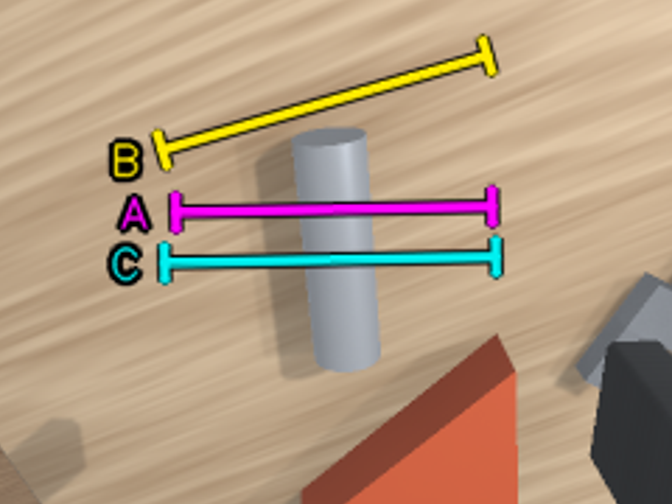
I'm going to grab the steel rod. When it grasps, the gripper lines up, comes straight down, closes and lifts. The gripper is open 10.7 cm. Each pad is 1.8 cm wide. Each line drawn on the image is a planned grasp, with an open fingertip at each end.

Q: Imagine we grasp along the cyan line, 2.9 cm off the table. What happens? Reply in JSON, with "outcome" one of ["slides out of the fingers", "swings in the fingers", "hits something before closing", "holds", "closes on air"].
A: {"outcome": "closes on air"}
